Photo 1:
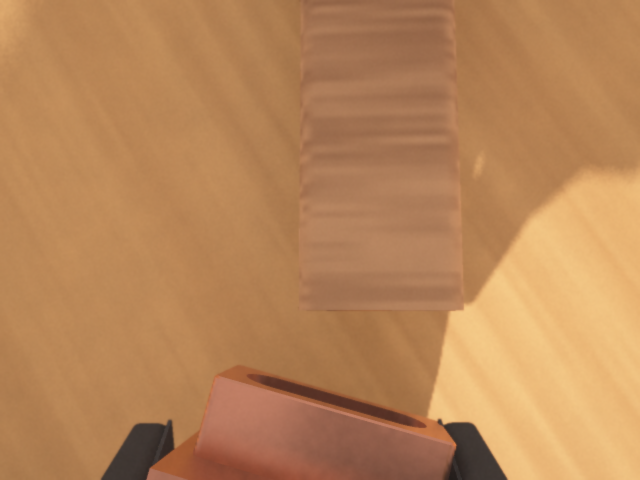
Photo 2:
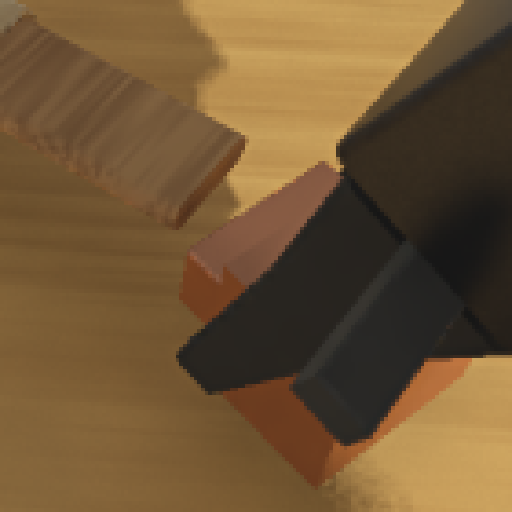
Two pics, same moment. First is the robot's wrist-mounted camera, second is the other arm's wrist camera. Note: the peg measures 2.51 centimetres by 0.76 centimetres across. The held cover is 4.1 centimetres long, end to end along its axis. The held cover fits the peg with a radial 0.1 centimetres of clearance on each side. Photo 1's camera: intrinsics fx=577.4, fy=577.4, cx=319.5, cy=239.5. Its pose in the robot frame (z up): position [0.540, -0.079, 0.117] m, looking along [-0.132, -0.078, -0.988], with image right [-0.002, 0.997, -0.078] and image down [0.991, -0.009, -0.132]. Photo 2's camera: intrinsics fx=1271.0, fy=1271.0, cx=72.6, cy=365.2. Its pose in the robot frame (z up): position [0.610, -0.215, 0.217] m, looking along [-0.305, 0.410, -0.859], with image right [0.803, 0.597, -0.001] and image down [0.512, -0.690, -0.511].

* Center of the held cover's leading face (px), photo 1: [335, 399]
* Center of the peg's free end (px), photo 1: [380, 310]
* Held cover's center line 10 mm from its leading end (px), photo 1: [317, 468]
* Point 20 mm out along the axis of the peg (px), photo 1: [382, 446]
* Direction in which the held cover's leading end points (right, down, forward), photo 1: [0.26, -0.96, 0.10]
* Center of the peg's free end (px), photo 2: [210, 183]
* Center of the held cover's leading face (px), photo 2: [251, 229]
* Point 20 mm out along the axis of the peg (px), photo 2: [301, 233]
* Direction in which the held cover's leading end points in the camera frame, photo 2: [-0.62, -0.68, 0.40]
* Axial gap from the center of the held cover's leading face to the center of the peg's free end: 13.0 mm
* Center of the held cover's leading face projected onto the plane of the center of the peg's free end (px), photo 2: [191, 196]
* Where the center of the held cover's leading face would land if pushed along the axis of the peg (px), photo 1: [335, 310]
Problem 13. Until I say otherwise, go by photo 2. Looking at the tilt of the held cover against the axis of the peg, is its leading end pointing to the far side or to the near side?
Far side
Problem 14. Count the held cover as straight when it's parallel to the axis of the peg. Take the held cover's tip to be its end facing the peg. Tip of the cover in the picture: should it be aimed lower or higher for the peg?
lower
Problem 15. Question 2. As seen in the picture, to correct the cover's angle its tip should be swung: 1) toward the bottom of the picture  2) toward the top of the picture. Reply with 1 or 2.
1
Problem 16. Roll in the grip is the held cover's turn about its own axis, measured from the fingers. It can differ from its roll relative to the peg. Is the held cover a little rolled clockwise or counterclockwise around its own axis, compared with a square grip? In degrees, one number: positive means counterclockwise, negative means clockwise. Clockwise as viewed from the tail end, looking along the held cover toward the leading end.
5
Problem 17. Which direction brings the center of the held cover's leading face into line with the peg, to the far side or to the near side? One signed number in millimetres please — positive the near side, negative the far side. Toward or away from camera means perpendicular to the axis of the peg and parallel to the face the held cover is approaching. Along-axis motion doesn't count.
-6.3
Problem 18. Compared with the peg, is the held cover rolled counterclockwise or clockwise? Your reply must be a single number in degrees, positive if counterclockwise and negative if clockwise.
-1
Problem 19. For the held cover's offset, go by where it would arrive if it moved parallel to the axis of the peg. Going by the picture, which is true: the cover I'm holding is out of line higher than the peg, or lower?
lower
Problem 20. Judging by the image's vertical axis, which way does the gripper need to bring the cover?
Up
